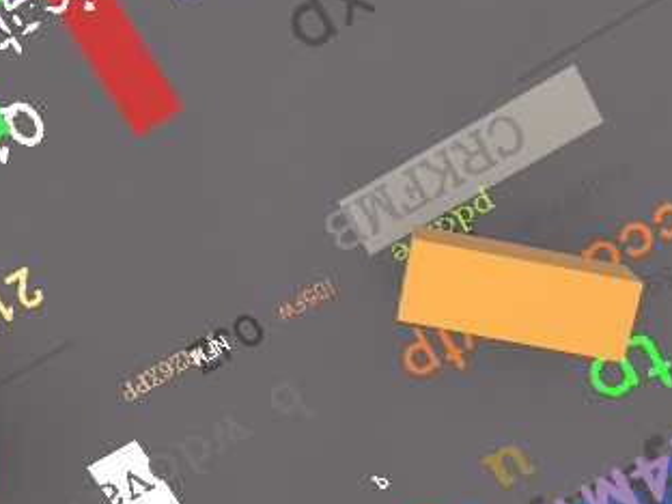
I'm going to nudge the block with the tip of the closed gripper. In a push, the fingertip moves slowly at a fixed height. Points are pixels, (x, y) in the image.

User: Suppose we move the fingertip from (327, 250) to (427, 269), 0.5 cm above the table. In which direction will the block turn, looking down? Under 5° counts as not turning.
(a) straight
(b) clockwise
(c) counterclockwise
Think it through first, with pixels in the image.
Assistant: In the image, it goes mostly right.
The center of mass is at (515, 291). Projected to the push's height, it's at (513, 286).
The push's line passes through the center of mass.
Pushing right, through the center of mass, slides it with almost no turn.
Answer: a
